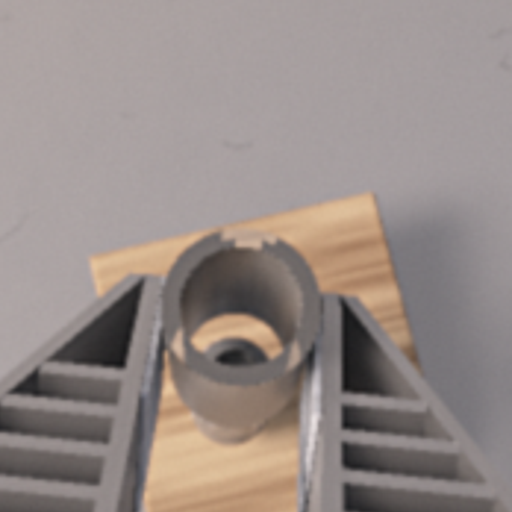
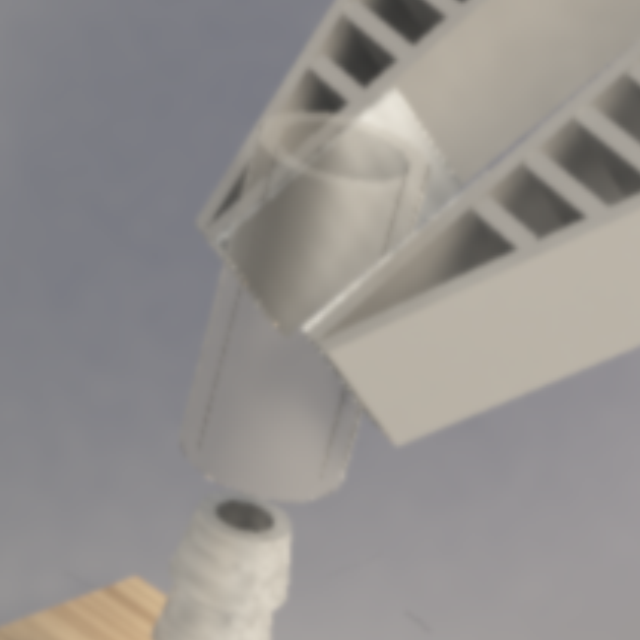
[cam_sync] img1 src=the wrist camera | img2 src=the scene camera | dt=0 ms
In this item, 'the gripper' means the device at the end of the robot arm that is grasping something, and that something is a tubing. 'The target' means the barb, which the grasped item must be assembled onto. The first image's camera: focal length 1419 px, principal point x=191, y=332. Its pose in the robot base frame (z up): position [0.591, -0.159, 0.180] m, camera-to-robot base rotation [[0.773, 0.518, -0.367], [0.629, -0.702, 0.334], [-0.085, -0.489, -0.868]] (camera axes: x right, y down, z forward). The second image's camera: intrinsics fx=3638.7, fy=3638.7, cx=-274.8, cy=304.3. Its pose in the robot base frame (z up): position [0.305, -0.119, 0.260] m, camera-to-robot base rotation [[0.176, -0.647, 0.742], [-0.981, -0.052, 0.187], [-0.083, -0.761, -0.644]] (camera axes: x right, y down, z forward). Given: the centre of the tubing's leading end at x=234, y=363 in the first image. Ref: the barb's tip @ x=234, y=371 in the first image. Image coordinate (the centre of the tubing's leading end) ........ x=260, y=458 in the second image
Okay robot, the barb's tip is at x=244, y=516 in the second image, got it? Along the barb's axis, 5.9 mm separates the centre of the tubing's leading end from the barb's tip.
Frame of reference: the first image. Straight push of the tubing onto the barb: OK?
Yes. It's lined up and straight, so push it straight on.
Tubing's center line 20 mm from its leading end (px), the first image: x=238, y=327
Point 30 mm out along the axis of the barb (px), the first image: x=239, y=319
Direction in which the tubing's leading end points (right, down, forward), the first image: [0.01, 0.19, 0.98]
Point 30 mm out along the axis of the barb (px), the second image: x=327, y=213
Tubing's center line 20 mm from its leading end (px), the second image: x=315, y=256
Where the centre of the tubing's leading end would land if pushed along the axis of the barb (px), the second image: x=244, y=516
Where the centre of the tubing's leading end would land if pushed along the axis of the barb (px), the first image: x=234, y=371
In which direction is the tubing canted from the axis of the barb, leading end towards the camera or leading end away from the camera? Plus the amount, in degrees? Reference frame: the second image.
0.0°
